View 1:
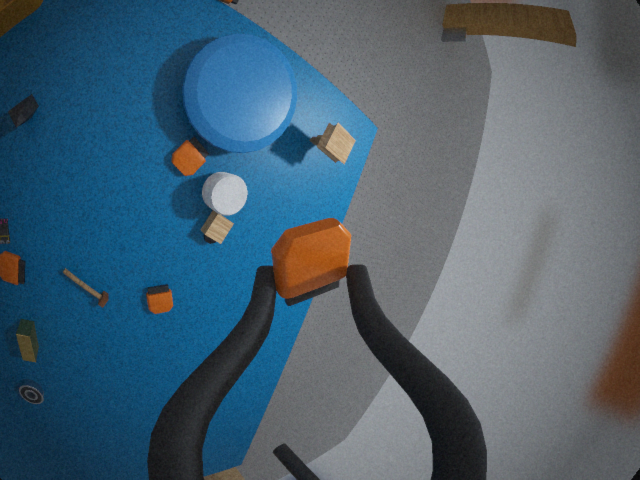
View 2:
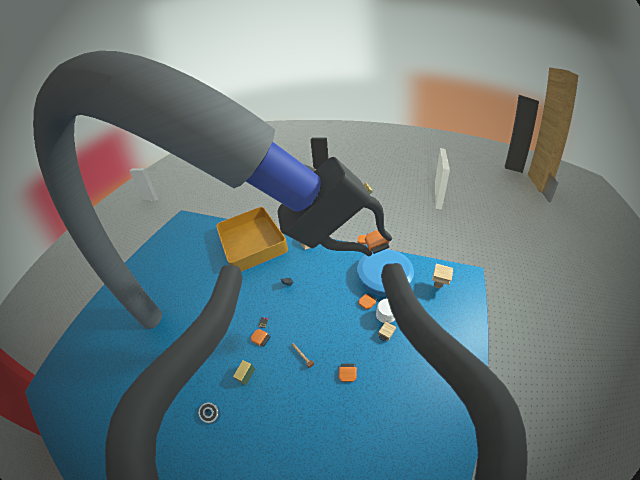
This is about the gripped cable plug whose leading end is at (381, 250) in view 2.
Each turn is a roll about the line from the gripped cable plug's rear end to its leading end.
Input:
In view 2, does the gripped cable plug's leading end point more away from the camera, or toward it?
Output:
Toward
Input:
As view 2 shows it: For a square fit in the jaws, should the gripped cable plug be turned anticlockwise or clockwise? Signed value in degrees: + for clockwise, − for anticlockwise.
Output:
-26
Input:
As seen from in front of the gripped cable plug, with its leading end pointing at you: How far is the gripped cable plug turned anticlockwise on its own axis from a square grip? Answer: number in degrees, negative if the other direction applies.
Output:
-26
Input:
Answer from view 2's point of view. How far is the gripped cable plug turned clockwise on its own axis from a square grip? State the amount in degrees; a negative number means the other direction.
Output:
26
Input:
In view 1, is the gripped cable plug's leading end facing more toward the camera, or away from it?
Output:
Away
